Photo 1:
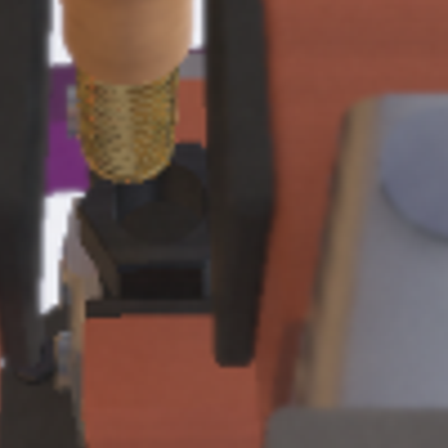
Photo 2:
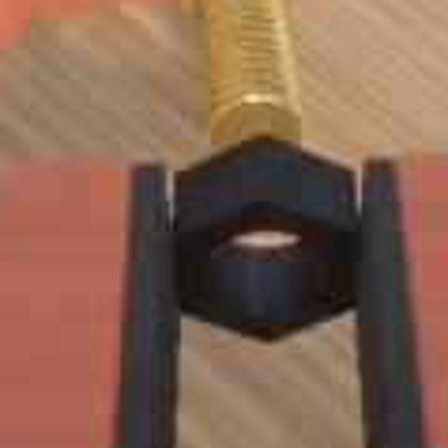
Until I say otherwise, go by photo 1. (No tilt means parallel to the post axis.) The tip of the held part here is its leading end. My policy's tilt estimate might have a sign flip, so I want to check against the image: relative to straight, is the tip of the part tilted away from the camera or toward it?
The tip is tilted away from the camera.
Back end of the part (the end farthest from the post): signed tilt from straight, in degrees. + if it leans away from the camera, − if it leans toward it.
-5°
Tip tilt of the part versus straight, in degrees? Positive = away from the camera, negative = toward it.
+5°
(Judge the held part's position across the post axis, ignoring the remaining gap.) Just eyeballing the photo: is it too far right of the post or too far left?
It's too far right.
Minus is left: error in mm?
2.1 mm
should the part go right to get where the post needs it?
no
